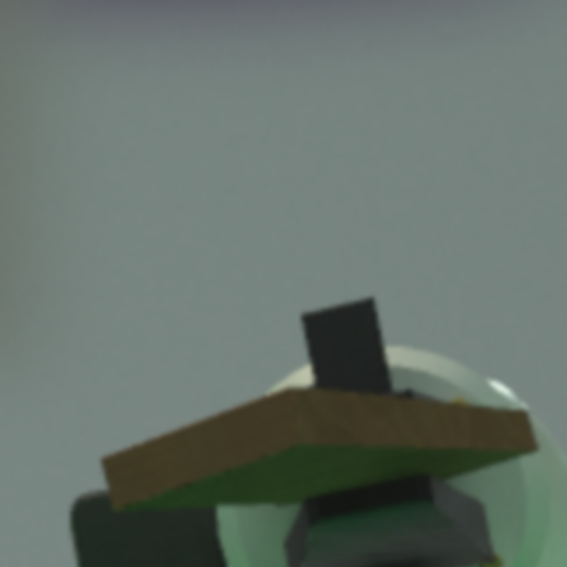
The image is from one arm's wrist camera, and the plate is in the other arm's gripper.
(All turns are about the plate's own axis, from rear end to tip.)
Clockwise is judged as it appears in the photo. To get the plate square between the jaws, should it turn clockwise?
yes
